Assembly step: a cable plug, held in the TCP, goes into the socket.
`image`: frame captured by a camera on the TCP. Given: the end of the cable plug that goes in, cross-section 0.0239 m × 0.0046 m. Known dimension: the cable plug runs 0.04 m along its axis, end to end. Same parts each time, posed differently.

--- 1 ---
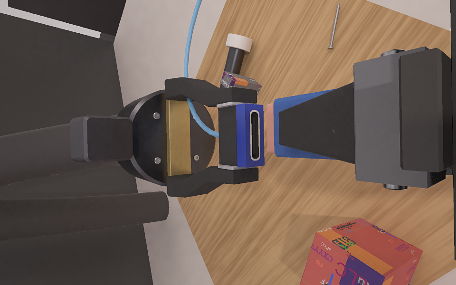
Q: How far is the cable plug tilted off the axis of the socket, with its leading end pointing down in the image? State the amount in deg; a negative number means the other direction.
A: 0
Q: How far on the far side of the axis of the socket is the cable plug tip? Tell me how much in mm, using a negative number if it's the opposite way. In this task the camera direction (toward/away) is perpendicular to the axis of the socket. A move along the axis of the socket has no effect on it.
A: +0.2
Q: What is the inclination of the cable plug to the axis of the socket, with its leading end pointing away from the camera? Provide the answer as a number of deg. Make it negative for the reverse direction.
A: -4
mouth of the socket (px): (255,135)
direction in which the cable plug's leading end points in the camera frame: [-0.65, 0.01, 0.76]
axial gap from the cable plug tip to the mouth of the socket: 10.3 mm

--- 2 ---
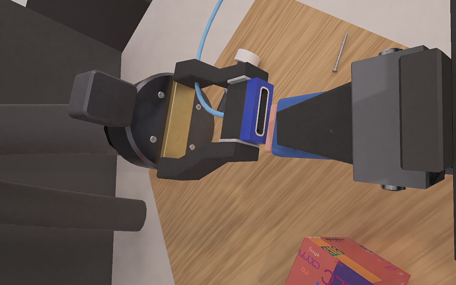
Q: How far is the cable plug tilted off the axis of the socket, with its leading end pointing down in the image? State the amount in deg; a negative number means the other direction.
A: 0
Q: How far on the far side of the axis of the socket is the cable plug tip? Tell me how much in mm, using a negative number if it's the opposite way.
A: -3.5
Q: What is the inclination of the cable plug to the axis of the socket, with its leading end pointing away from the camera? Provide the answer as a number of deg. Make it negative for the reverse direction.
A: 0
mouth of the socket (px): (262,111)
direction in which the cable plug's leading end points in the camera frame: [-0.64, 0.01, 0.77]
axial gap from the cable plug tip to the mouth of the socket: 7.6 mm

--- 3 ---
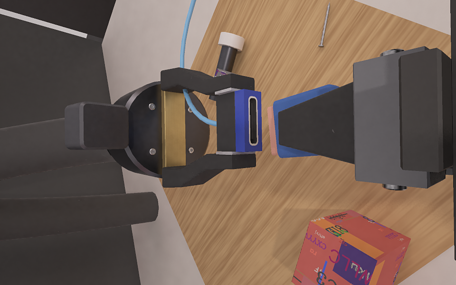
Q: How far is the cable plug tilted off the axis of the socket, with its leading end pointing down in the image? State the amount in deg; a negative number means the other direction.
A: +5
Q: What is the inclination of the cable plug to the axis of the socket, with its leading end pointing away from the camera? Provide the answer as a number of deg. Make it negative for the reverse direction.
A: +3
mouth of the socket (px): (253,120)
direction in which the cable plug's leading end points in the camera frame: [-0.59, 0.11, 0.80]
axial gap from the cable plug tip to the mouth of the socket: 12.7 mm

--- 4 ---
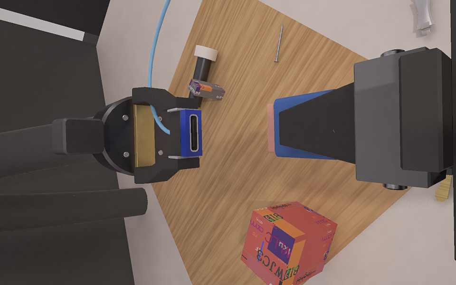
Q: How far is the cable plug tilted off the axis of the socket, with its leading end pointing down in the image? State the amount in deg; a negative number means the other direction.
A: 0
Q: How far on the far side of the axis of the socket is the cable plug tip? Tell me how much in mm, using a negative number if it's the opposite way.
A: 0.0
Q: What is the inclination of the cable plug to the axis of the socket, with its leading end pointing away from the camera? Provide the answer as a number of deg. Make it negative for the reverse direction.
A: 0
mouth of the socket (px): (194,133)
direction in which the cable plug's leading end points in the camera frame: [-0.64, 0.01, 0.77]
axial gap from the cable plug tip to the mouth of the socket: 69.2 mm

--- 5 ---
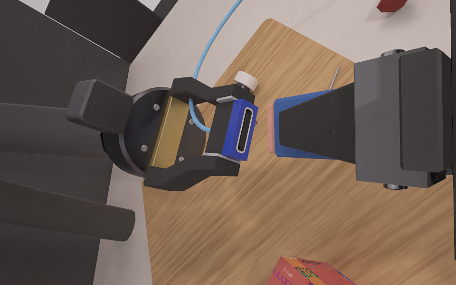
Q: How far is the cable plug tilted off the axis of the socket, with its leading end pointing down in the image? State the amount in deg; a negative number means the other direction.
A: 0
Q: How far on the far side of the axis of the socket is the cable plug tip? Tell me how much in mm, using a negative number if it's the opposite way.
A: -2.2
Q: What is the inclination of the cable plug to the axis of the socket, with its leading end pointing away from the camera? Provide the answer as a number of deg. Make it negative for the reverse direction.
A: 0
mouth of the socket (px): (244,130)
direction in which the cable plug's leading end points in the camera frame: [-0.64, 0.01, 0.77]
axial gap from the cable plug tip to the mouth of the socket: 20.3 mm

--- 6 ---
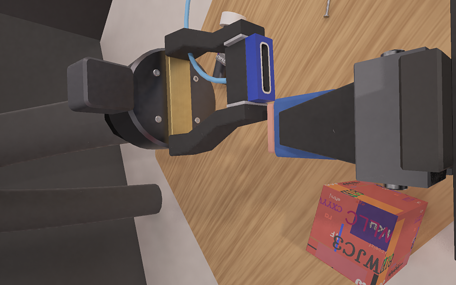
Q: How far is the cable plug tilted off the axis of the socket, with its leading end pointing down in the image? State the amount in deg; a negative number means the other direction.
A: -2
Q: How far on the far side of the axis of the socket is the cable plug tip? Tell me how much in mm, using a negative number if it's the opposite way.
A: -9.2
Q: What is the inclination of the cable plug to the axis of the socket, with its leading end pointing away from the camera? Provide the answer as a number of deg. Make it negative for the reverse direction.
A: +1
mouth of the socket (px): (265,68)
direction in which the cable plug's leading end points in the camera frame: [-0.64, 0.01, 0.77]
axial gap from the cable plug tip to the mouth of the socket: 3.2 mm

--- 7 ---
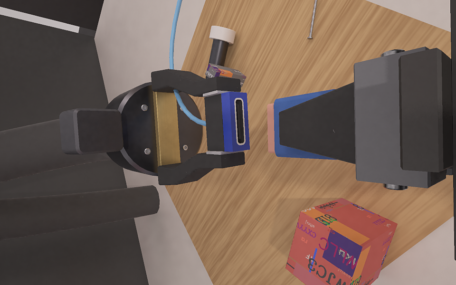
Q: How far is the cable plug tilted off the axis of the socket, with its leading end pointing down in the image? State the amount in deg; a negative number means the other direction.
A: 0
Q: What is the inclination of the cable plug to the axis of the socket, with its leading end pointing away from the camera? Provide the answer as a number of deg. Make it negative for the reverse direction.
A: 0
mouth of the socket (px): (239,121)
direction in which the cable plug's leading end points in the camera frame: [-0.64, 0.01, 0.77]
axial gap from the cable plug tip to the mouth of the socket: 21.7 mm
